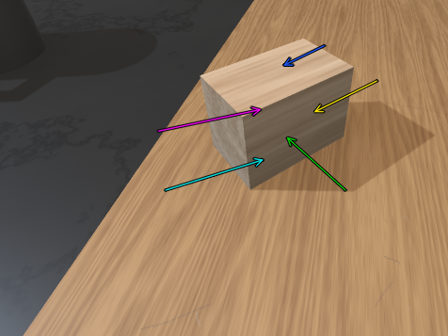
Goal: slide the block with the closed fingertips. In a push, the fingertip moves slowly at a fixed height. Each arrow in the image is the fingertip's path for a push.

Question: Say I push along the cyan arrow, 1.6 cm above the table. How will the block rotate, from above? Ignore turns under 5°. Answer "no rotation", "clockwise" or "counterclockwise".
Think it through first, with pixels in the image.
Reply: The push goes from (165, 190) to (262, 160).
In the image, it goes mostly right.
The center of mass is at (278, 108). Projected to the push's height, it's at (278, 117).
The push's line passes below the center of mass.
Pushing right, below the center of mass, turns it counterclockwise.
Answer: counterclockwise
